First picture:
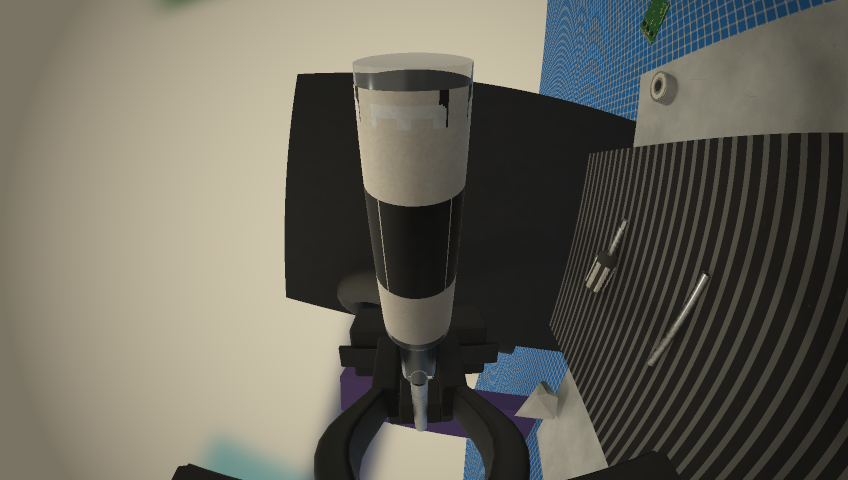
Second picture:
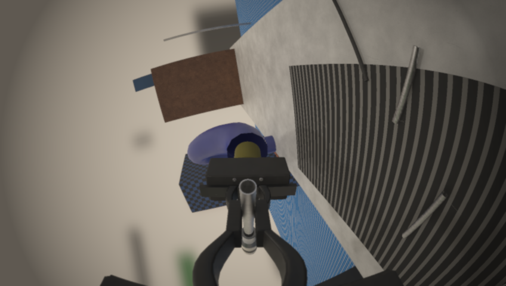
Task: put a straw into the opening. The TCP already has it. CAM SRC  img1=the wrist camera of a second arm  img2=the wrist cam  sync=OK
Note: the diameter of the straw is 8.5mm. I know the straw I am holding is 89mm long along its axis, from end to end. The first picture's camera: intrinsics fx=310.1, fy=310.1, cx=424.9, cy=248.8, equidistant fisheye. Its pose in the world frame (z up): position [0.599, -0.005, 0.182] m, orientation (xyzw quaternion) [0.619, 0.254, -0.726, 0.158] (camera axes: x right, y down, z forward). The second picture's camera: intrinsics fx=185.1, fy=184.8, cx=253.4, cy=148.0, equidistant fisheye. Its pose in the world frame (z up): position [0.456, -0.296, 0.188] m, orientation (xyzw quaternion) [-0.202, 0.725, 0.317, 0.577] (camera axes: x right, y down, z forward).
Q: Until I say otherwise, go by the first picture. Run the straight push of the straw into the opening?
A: Yes. It's lined up and straight, so guide it straight in.
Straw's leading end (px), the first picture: [419, 378]
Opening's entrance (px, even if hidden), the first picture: [418, 369]
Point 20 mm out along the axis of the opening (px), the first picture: [419, 386]
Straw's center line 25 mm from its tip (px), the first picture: [419, 396]
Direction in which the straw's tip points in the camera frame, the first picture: [0.00, -0.74, -0.67]
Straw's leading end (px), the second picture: [248, 229]
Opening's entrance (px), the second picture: [248, 232]
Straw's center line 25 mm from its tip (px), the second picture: [248, 222]
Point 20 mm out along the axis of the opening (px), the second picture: [248, 227]
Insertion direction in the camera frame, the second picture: [-0.02, 0.62, 0.78]
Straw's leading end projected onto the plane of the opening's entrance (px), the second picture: [248, 232]
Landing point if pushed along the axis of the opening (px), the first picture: [418, 369]
